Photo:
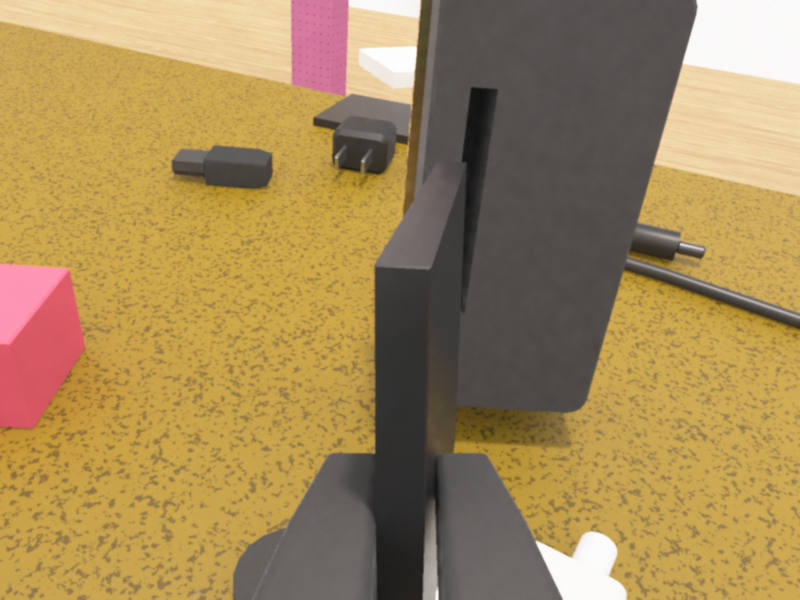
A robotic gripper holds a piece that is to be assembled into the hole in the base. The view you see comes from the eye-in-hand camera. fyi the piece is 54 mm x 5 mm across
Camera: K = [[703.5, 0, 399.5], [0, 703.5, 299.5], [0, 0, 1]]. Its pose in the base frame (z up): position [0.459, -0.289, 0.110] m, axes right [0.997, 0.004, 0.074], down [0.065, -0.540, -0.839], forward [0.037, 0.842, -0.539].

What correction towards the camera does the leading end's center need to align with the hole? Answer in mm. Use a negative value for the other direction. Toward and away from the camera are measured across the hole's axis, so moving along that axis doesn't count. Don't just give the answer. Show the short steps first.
Leading end at (447, 309), hole at (467, 211)
Gap along the axis ≈ 32.7 mm
Pushed straight in, it lands at (439, 228)
Its miss has a component of 13.3 px further from the camera
Scale that way ≈ 4.04 px/mm
Offset = 13.3 / 4.04 = 3.3 mm
Answer: 3.3
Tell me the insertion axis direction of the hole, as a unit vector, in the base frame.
[0.00, 1.00, 0.00]
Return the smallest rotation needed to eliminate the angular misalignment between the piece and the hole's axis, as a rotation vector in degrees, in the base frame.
[13, 0, 9]
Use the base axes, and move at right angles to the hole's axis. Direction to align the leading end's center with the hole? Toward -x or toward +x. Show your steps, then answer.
Move to the right ≈ 6.7 mm, along [0.97, 0.00, 0.23]
Move further from the camera ≈ -3.3 mm, along [0.23, 0.00, -0.97]
x: 6.7 × 0.97 + -3.3 × 0.23 = 5.7 mm
Answer: +x
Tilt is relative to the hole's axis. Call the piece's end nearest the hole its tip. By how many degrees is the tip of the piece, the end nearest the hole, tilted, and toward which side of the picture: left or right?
5° to the right
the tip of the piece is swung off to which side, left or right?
right
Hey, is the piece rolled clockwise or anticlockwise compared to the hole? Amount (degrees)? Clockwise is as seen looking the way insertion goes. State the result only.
anticlockwise, 5°
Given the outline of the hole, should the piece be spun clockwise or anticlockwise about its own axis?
clockwise
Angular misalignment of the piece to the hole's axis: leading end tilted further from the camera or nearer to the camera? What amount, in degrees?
further, 15°
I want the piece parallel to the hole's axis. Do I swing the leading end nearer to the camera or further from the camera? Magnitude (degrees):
nearer, 15°
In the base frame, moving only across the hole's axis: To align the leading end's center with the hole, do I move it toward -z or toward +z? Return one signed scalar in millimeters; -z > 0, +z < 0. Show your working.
Move to the right ≈ 6.7 mm, along [0.97, 0.00, 0.23]
Move further from the camera ≈ -3.3 mm, along [0.23, 0.00, -0.97]
z: 6.7 × 0.23 + -3.3 × -0.97 = 4.7 mm
Answer: -4.7
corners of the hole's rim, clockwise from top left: (470, 86), (498, 88), (464, 314), (441, 312)
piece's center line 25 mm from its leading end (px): (435, 364)
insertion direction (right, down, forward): [0.00, -0.54, 0.84]
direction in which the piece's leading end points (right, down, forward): [0.14, -0.32, 0.94]
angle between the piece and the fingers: 18°
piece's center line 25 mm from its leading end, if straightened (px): (455, 397)
